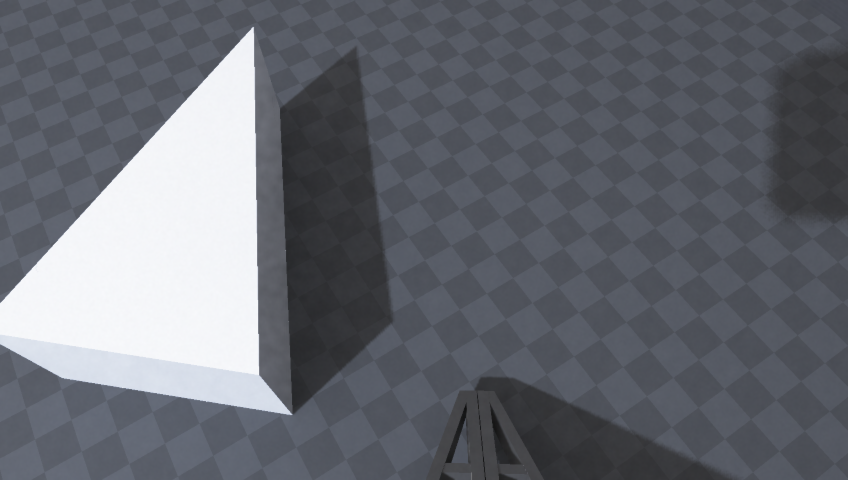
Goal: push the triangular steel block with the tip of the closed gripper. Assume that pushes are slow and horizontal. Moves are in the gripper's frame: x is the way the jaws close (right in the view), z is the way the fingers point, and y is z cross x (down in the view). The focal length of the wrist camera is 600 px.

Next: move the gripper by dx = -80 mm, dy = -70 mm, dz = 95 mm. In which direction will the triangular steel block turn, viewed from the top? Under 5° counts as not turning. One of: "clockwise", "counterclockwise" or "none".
counterclockwise

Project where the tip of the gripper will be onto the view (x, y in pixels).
(225, 34)

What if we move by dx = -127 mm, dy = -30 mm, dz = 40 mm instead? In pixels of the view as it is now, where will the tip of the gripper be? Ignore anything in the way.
(10, 205)

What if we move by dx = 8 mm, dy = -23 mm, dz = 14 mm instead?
(509, 280)
